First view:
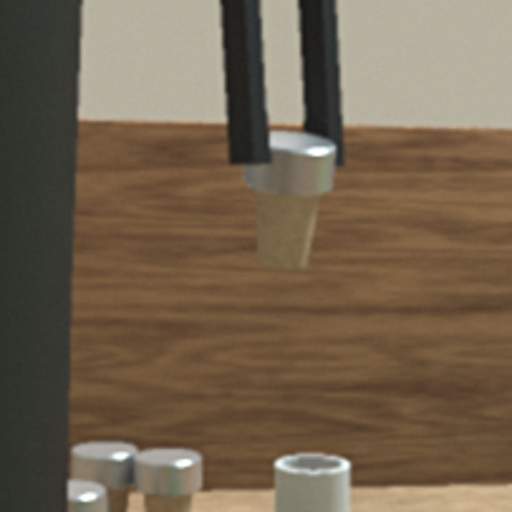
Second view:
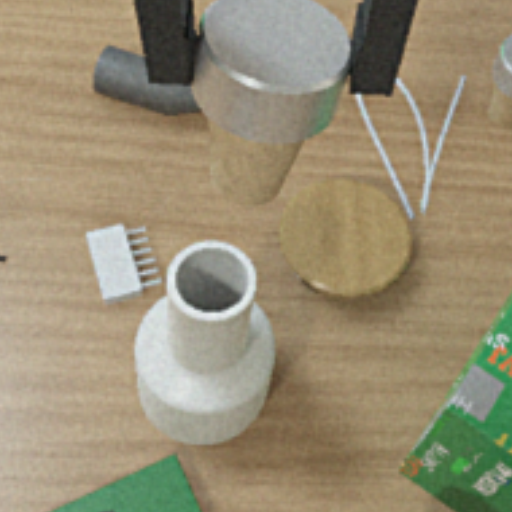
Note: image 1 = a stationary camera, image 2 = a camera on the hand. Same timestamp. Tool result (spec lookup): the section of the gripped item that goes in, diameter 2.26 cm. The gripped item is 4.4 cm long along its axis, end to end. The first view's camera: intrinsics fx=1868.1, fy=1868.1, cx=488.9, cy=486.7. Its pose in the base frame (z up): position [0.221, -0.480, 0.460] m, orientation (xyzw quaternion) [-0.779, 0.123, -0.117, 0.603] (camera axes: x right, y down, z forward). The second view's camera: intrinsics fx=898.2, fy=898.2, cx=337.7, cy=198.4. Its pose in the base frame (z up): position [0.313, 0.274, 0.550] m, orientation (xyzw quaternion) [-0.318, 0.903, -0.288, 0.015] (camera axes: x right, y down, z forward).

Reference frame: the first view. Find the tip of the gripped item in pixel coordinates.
[281, 262]
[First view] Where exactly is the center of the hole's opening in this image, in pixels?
[312, 463]
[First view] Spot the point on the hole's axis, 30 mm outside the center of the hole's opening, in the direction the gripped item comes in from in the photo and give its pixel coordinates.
[313, 383]
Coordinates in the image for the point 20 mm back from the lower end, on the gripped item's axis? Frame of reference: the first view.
[285, 208]
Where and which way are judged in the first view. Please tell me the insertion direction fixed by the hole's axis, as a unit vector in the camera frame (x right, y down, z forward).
[-0.03, 0.97, 0.24]
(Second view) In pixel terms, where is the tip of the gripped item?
[246, 178]
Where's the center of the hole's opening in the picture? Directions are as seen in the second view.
[212, 279]
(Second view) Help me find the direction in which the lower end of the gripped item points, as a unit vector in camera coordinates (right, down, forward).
[-0.22, 0.63, 0.74]
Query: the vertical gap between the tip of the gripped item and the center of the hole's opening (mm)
73.6
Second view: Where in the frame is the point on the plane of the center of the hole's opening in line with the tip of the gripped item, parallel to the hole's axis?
[229, 310]
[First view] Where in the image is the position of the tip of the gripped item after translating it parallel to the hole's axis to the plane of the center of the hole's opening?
[280, 462]
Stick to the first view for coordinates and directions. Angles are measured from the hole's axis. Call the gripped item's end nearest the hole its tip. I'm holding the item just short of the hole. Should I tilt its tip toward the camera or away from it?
Toward the camera.
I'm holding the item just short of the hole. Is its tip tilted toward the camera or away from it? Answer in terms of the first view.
Away from the camera.
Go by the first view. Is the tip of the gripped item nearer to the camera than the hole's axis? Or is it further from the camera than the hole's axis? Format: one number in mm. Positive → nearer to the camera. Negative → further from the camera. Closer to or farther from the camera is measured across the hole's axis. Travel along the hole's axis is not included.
-1.8
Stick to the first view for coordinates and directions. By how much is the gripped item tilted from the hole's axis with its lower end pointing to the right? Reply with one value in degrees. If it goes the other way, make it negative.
-3.6
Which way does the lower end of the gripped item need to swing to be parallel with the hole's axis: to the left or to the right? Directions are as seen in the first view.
Right
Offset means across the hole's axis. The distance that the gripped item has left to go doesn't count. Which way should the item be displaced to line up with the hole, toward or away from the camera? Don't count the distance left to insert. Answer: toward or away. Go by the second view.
away
